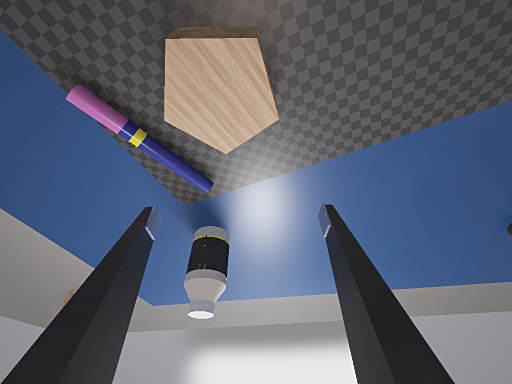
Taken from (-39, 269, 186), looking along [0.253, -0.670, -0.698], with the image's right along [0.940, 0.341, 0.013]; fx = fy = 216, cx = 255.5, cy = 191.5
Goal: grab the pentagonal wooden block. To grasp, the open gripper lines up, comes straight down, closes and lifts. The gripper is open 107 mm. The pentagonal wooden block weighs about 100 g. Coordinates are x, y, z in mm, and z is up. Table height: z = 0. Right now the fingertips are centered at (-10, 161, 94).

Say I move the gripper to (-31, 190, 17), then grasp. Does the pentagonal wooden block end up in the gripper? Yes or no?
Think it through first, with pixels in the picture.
Open fingertips: (162, 109) and (296, 107)
Their height above the table: 17 mm
Way in: clear.
The fingers overlap it by 19 mm from their tips.
Width at the pads: 84 mm
Once gripped, the pads press on it head-on.
Weight: about 100 g
Center of mass: (221, 91), 14 mm horizontally from the middle of where it's gripped
The pads can hold that.
Answer: Yes

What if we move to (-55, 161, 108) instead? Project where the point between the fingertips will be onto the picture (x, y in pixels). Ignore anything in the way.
(163, 213)

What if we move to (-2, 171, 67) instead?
(255, 175)

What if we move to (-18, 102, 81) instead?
(211, 237)

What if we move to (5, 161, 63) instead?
(260, 184)

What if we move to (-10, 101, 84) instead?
(220, 241)

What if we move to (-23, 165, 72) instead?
(225, 178)

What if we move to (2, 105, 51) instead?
(237, 212)

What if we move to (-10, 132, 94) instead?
(228, 233)
